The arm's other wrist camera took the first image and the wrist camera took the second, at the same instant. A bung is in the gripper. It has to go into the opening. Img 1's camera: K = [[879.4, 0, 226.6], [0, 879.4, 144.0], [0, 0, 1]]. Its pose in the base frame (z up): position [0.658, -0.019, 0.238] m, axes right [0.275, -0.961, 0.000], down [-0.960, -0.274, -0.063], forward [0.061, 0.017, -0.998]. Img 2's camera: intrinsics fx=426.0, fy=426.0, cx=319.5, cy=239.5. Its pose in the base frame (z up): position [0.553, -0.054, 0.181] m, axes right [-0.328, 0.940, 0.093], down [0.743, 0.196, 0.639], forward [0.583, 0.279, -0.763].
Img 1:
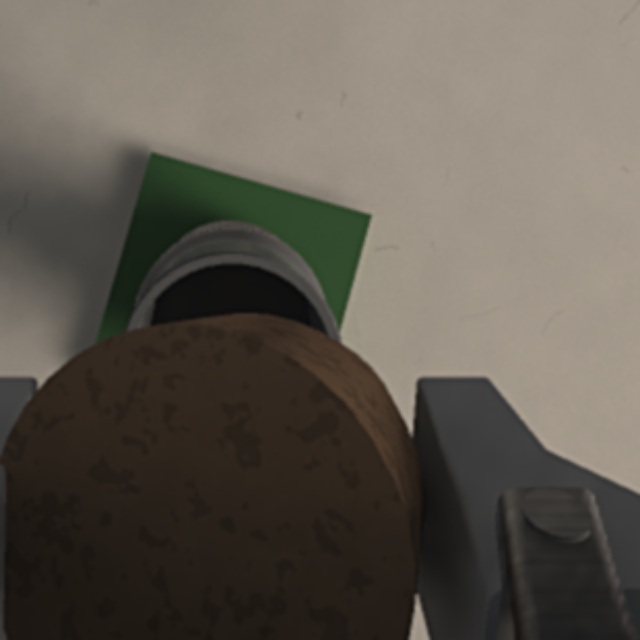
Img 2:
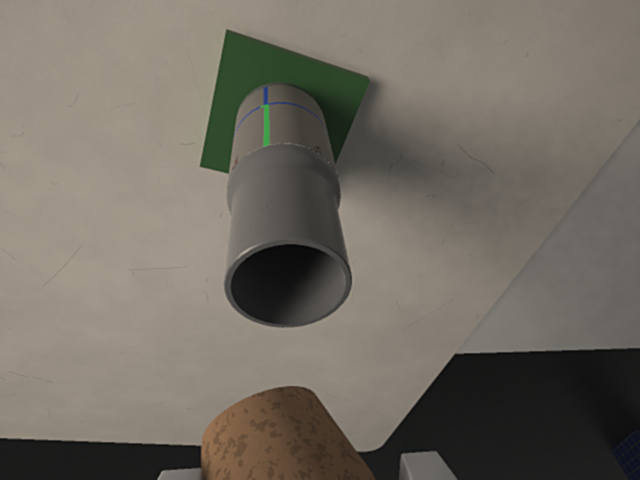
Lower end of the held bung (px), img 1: x=294, y=440
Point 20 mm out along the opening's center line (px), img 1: x=232, y=393
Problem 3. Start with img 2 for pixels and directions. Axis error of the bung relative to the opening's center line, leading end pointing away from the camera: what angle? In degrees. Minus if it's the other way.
-1.6
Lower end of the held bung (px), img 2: x=262, y=422
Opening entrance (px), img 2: x=288, y=287
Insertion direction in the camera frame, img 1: [0.00, 0.06, 1.00]
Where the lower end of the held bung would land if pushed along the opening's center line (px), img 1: x=275, y=372
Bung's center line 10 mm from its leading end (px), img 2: x=278, y=472
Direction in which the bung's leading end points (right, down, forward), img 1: [0.30, 0.08, 0.95]
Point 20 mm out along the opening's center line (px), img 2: x=292, y=348
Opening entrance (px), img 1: x=231, y=365
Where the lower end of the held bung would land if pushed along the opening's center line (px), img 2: x=263, y=285
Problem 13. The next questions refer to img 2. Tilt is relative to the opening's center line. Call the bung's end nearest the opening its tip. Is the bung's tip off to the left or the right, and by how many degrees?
The left, 17.4°
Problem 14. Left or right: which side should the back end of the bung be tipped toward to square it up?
Left
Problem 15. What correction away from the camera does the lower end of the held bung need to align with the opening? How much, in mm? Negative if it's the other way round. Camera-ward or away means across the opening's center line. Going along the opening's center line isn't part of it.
1.2
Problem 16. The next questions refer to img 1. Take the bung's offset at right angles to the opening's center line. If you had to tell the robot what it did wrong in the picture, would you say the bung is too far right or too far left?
I'd say it's too far right.
